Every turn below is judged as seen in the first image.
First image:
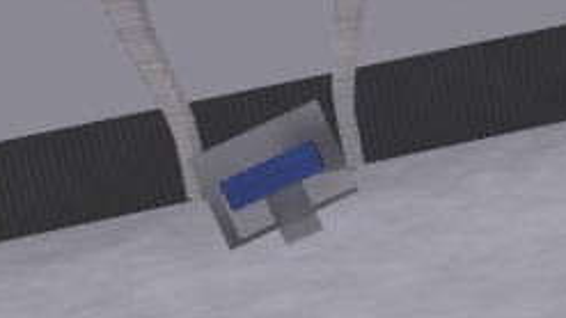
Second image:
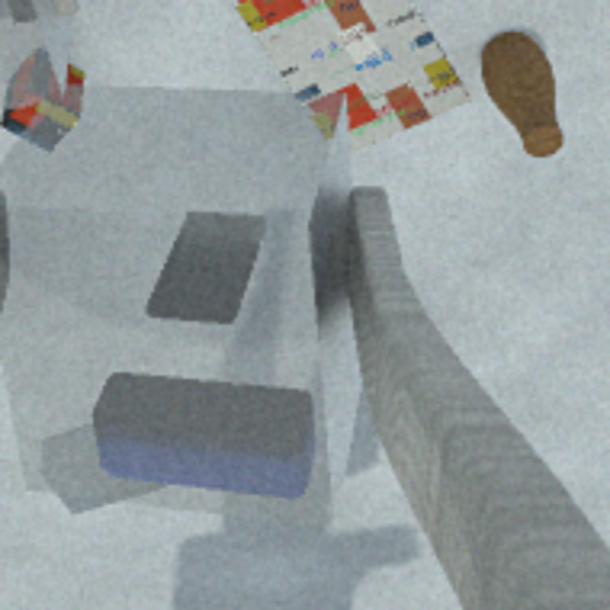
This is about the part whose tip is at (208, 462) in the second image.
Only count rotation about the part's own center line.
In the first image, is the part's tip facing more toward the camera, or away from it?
Toward
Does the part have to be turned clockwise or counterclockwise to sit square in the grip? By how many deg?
Clockwise, 14°
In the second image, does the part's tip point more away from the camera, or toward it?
Away
